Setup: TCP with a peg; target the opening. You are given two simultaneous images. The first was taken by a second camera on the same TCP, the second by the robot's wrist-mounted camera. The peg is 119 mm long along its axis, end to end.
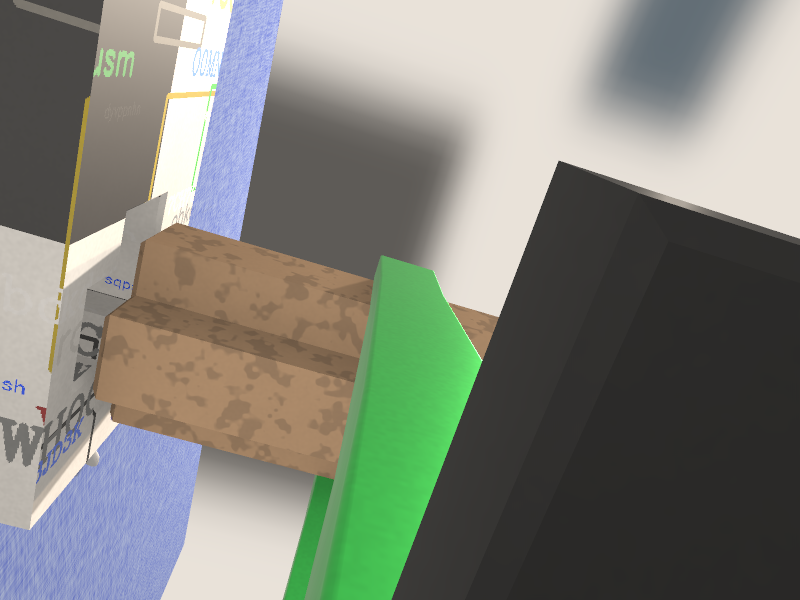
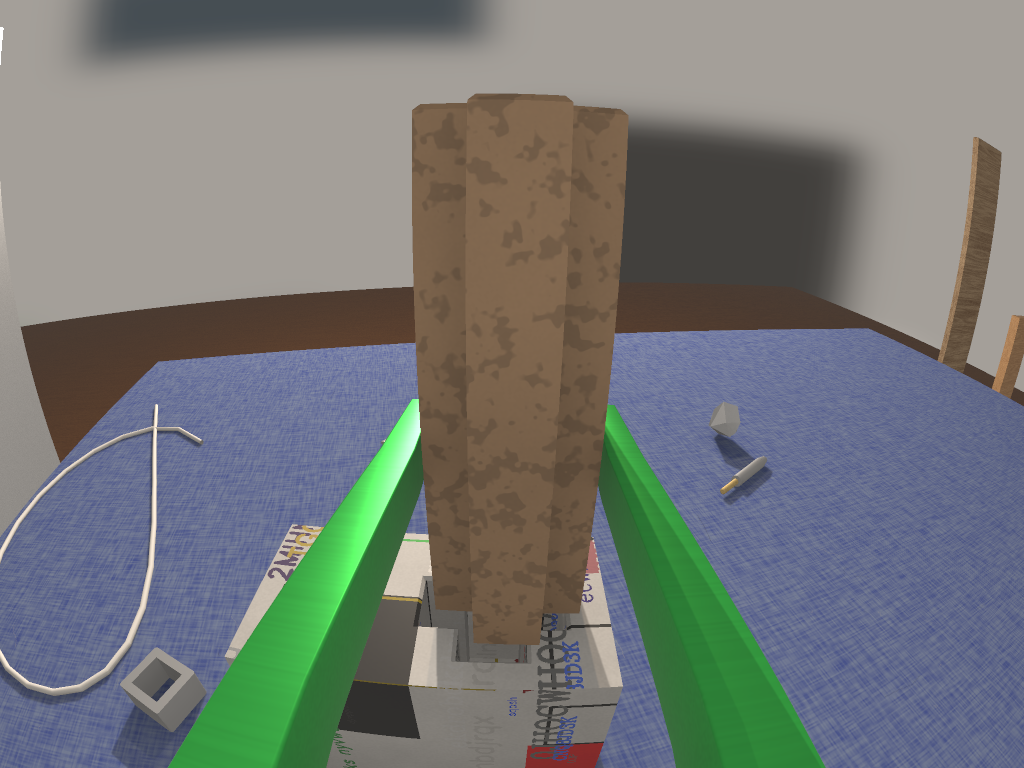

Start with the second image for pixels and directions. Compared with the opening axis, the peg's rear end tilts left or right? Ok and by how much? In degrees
0°
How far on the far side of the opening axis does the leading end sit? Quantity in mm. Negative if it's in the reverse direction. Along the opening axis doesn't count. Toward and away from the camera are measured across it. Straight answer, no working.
2.4
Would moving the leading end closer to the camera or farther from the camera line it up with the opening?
closer
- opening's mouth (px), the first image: (130, 302)
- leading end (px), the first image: (139, 318)
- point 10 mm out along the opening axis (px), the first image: (181, 316)
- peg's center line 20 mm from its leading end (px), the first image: (237, 346)
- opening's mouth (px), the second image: (493, 603)
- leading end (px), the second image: (508, 594)
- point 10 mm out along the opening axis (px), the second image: (493, 578)
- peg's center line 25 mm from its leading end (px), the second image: (509, 525)
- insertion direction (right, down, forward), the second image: [-0.03, 0.92, 0.39]
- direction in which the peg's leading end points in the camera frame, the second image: [-0.02, 0.92, 0.39]
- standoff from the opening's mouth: 1.3 mm
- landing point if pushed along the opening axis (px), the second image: (507, 597)
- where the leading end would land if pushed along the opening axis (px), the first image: (132, 316)
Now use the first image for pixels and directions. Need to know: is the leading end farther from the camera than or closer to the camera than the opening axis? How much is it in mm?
3.9 mm farther
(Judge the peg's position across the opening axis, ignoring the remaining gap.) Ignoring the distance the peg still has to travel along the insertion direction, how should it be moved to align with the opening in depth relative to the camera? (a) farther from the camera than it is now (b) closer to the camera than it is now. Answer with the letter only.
b
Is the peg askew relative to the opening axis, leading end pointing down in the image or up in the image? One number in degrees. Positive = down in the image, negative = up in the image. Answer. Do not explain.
0
